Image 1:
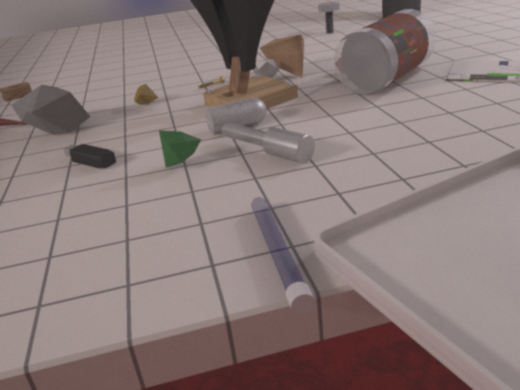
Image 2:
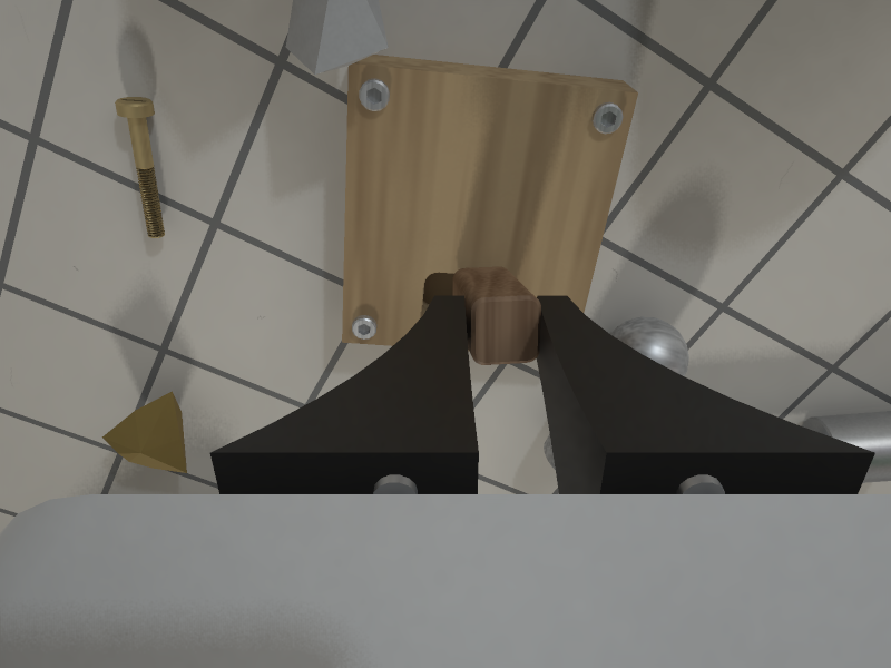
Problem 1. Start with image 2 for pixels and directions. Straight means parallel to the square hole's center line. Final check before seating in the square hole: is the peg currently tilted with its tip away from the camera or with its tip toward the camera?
It is tilted with its tip 14° away from the camera.
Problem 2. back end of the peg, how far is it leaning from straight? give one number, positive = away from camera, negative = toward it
-14°
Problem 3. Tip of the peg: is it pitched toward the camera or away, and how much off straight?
Away, 14°
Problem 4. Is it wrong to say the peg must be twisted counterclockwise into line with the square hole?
Yes
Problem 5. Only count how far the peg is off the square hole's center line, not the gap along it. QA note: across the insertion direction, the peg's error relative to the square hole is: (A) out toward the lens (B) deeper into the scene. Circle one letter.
A
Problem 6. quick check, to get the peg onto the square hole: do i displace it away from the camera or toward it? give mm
away from the camera, 2.1 mm
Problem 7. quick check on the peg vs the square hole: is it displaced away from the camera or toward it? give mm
toward the camera, 2.1 mm
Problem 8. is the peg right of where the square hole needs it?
yes
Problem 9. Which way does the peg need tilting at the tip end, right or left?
Right
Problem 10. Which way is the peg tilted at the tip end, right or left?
Left
